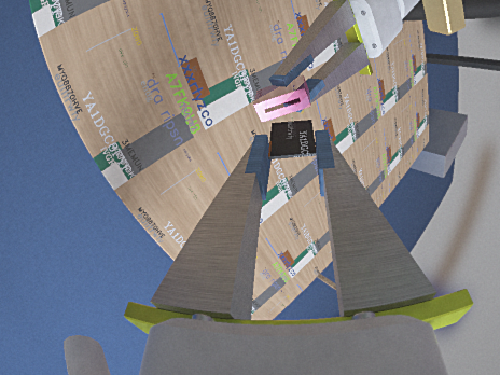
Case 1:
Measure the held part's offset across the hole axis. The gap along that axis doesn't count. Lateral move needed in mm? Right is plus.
-6.3 mm

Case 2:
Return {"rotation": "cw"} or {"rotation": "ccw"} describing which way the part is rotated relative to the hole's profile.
{"rotation": "cw"}

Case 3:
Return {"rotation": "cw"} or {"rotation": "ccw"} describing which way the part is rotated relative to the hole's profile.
{"rotation": "cw"}

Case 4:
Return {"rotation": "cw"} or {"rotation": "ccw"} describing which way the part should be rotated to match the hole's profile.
{"rotation": "ccw"}
